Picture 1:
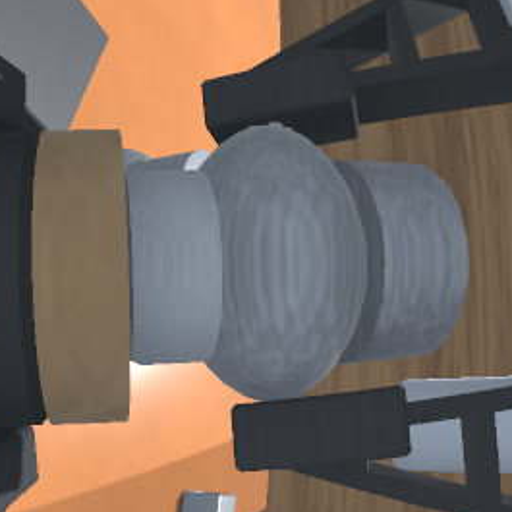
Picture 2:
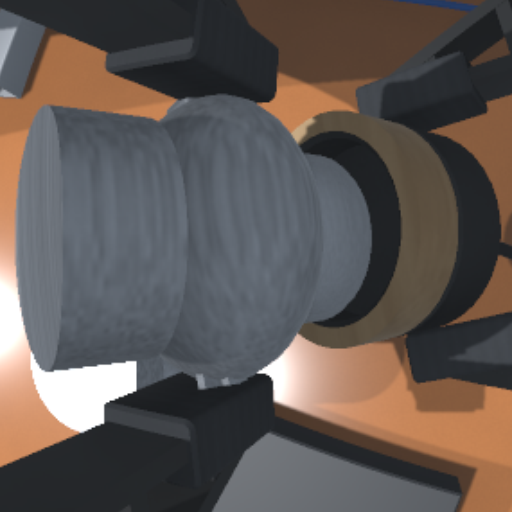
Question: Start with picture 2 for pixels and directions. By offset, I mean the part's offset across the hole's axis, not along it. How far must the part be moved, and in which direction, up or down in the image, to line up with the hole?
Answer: 1.4 mm up
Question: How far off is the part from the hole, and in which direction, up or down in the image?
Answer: 1.4 mm down
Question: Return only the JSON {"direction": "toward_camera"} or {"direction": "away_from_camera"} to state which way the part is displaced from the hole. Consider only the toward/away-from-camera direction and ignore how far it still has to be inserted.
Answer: {"direction": "away_from_camera"}
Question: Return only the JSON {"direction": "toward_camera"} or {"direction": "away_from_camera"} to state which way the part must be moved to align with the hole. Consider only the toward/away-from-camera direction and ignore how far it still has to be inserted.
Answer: {"direction": "toward_camera"}
